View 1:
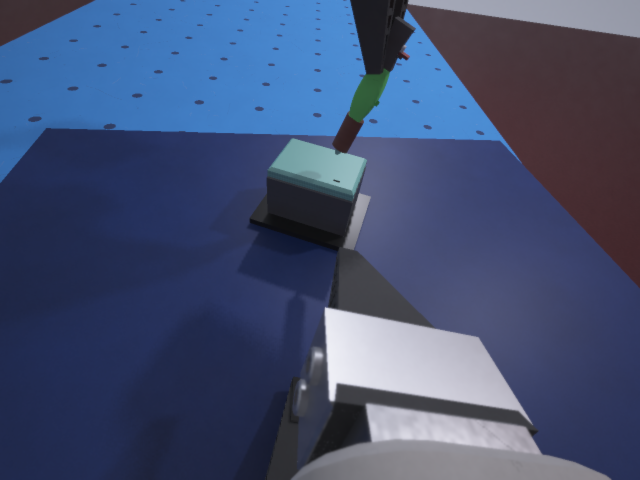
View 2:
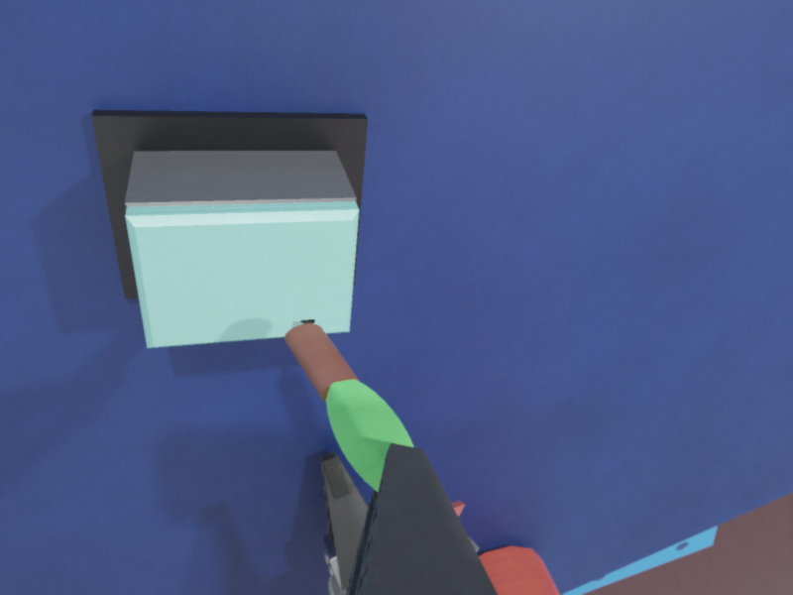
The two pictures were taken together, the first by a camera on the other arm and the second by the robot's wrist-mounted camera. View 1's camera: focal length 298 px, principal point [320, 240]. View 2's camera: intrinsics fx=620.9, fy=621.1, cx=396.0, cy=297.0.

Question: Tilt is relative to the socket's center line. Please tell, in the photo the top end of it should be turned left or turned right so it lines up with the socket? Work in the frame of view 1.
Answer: left

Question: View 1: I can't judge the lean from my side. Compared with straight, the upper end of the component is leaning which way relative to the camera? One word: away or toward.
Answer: toward

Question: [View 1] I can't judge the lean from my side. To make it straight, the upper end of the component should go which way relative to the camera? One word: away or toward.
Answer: away

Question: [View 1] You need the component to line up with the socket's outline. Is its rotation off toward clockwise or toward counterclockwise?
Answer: It's off toward clockwise.

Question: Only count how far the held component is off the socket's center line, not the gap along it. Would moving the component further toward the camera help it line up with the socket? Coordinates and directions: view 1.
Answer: Yes

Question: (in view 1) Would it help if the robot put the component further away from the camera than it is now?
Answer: No

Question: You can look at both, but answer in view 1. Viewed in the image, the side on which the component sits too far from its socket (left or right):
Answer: Left

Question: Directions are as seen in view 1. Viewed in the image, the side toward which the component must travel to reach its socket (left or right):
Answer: Right

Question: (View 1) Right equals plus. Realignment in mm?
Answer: 3 mm
